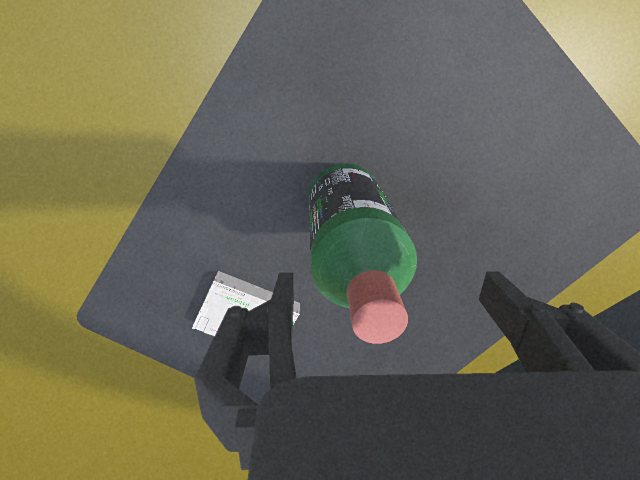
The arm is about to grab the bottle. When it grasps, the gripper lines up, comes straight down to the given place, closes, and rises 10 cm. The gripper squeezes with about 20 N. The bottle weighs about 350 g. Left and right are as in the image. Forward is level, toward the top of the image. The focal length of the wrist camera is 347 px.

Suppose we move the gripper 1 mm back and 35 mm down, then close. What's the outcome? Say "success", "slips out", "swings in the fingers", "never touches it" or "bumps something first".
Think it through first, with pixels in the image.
Open fingertips: (296, 251) and (454, 251)
Their height above the table: 143 mm
Way in: clear.
The fingers overlap it by 4 mm from their tips.
They meet a corner or a slope.
That's too steep for friction to hold.
Answer: slips out

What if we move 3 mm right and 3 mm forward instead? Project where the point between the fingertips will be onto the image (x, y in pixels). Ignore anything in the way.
(396, 281)

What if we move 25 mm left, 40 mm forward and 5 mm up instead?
(338, 211)

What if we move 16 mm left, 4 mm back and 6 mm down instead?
(352, 288)
